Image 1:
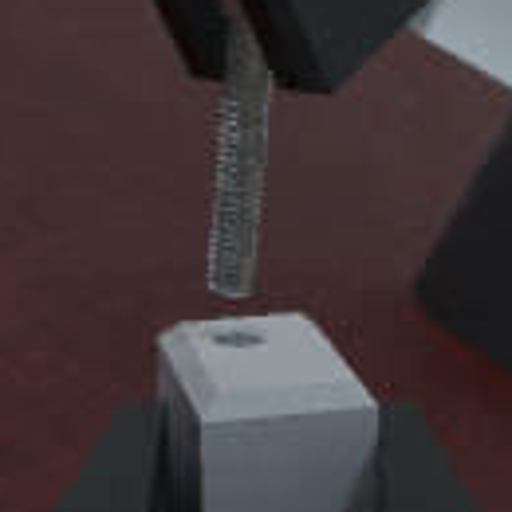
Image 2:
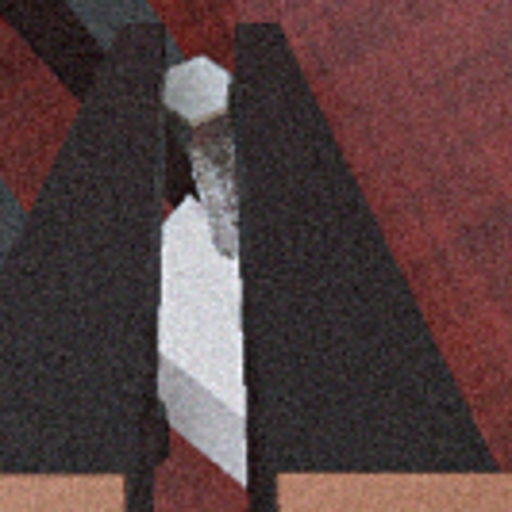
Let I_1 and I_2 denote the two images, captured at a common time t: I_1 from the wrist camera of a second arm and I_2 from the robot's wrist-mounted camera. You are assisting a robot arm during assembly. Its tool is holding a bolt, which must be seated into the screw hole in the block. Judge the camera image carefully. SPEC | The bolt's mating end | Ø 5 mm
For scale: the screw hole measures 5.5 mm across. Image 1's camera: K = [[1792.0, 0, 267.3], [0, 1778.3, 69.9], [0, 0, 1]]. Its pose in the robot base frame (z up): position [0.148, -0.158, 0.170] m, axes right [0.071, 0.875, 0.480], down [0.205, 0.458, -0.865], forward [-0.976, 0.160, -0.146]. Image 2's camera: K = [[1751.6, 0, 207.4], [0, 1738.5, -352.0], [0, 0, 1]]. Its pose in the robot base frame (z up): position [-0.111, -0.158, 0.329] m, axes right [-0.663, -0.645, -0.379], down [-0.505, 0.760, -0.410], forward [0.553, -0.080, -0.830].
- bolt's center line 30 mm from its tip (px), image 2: [201, 113]
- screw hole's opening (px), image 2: [259, 312]
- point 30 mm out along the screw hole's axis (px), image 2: [259, 187]
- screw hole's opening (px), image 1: [238, 335]
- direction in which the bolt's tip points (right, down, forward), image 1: [-0.09, 0.96, 0.25]
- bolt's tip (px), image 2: [232, 241]
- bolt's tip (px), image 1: [229, 288]
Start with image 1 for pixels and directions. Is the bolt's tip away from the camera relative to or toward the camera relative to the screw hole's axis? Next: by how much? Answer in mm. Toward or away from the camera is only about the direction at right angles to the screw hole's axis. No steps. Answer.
toward, 6.2 mm
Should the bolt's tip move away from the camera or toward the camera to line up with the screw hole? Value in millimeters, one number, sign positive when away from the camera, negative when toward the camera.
6.2
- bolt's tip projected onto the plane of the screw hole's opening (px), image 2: [232, 270]
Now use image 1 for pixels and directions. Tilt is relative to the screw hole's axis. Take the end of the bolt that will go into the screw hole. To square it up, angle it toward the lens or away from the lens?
Toward the lens
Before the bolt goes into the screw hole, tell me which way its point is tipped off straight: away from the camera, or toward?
Away
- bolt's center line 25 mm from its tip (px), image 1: [249, 60]
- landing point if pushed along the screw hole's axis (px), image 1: [230, 356]
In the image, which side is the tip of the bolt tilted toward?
Left
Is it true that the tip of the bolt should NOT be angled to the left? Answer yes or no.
yes
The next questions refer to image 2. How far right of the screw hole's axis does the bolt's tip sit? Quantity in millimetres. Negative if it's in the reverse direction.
-3.2
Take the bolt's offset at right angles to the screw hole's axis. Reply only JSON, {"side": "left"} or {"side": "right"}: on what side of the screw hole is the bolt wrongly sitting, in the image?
{"side": "left"}
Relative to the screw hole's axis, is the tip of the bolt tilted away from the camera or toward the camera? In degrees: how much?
away, 1.1°
